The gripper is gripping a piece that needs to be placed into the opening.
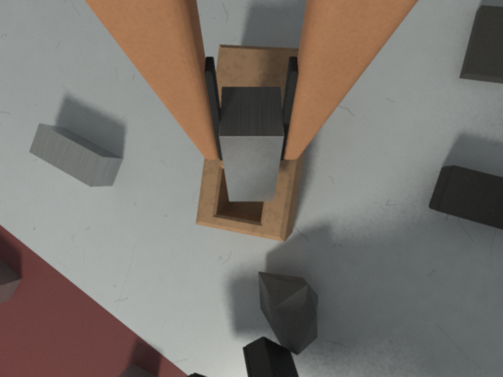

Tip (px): (251, 181)
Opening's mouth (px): (240, 195)
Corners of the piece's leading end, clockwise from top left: (230, 162), (272, 162), (273, 201), (229, 201)
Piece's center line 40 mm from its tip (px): (251, 119)
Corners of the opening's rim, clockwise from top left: (221, 168), (267, 174), (260, 222), (215, 214)
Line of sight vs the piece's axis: 26 deg
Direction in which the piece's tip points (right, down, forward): [0.00, 0.42, 0.91]
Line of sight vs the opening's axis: 17 deg
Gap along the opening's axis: 8.3 mm
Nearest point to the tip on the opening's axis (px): (234, 196)
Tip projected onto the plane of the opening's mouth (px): (256, 181)
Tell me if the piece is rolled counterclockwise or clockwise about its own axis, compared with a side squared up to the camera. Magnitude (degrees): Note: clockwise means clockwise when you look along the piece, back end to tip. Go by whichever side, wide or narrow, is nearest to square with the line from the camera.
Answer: 0 deg
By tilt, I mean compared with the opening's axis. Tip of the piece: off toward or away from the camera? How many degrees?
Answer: Away, 18°
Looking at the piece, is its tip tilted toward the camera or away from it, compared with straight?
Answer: away
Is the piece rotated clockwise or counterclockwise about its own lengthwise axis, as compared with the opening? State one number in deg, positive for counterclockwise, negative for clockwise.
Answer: 12
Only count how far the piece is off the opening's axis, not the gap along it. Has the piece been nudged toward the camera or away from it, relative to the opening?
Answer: Toward it
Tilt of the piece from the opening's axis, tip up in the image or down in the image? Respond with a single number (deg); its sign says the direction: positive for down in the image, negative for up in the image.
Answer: 25
